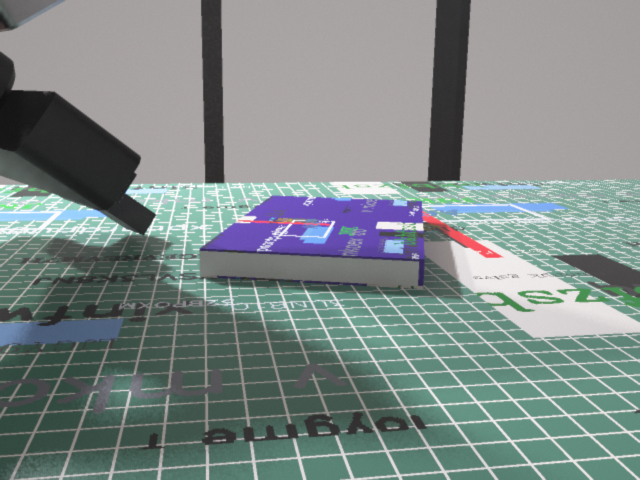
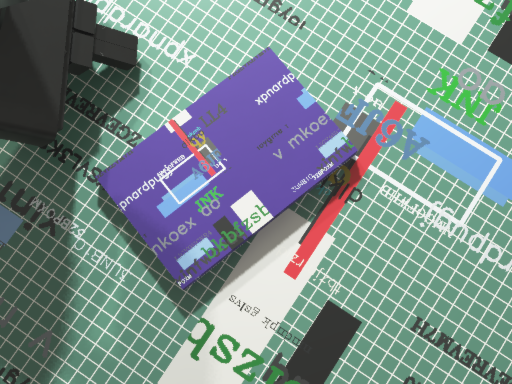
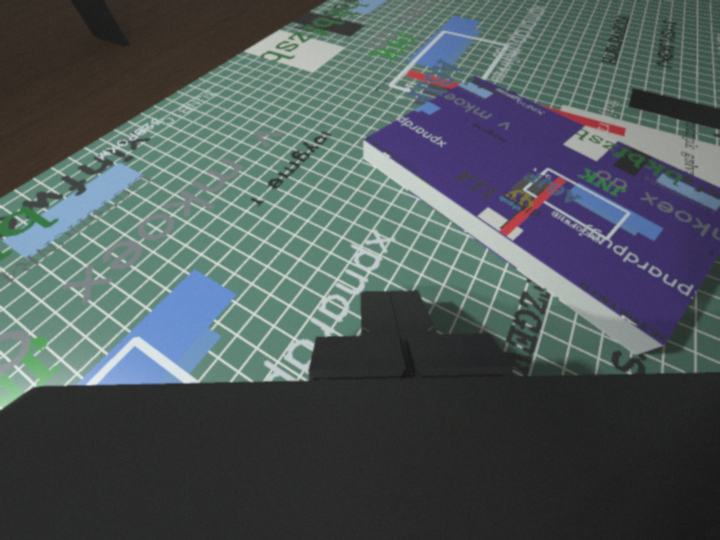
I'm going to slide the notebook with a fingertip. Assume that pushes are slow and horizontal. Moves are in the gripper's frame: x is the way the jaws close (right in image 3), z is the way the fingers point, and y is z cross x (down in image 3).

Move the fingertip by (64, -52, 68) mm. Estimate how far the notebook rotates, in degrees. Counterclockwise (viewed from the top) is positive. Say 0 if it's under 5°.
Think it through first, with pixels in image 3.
The push goes from (388, 306) to (502, 148).
In image 3, it goes mostly up.
The center of mass is at (533, 177).
The push's line passes left of the center of mass.
Pushing up, left of the center of mass, turns it clockwise.
Answer: -26
